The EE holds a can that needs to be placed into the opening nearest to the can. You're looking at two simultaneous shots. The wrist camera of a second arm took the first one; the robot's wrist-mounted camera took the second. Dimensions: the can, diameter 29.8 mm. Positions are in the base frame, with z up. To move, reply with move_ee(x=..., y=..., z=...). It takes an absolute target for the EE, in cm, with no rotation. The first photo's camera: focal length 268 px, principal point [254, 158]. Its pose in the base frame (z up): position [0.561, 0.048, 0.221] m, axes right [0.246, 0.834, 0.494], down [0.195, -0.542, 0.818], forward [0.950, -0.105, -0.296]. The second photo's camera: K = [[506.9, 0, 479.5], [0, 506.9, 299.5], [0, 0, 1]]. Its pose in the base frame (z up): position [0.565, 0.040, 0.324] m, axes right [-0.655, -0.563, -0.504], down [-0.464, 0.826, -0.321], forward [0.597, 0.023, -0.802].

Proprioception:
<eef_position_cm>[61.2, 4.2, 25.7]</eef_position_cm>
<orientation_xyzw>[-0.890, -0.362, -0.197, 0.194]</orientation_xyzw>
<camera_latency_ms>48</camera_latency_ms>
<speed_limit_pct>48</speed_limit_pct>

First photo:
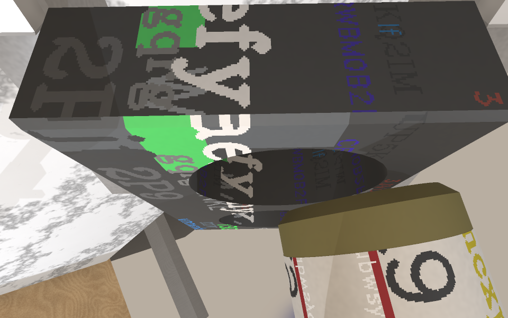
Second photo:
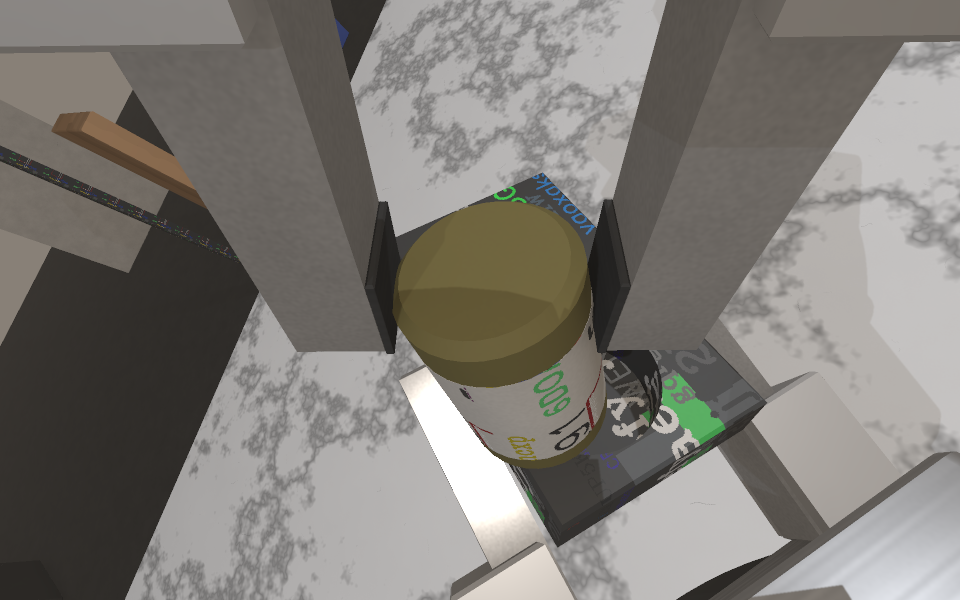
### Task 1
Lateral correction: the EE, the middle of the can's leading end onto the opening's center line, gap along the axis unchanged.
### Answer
move_ee(x=61.0, y=3.1, z=25.1)
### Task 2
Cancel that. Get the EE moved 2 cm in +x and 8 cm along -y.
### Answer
move_ee(x=63.2, y=-3.8, z=25.7)
